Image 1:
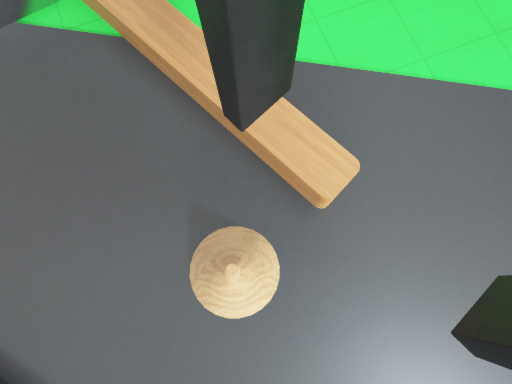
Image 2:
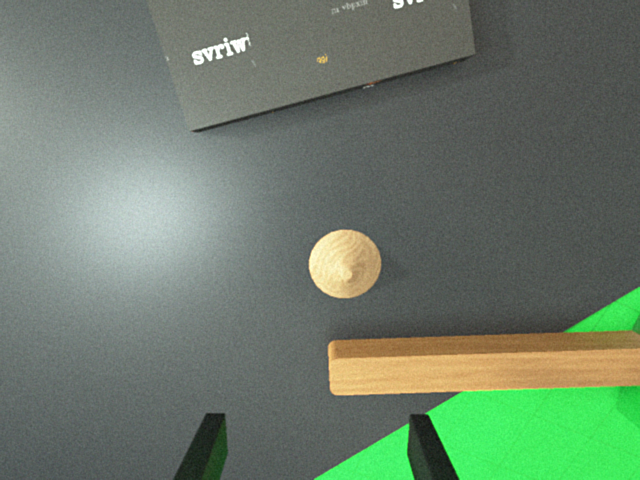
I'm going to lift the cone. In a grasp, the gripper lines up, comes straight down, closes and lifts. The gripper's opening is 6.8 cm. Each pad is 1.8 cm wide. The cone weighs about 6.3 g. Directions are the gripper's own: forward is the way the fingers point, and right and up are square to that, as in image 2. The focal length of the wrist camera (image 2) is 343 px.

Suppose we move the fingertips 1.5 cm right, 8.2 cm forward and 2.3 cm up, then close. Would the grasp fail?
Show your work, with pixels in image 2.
Open fingertips: [286, 291] and [401, 292]
Their height above the table: 1.1 cm
Way in: clear.
The fingers overlap it by 0.6 cm from their tips.
They meet a corner or a slope.
That's too steep for friction to hold.
Answer: Yes.

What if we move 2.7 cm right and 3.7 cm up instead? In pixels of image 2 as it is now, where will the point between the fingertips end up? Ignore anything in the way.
[393, 346]

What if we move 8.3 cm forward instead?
[318, 326]

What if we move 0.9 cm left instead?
[293, 434]

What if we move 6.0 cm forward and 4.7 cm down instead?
[317, 420]

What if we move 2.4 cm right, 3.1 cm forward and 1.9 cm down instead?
[368, 416]

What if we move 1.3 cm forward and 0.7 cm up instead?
[317, 396]
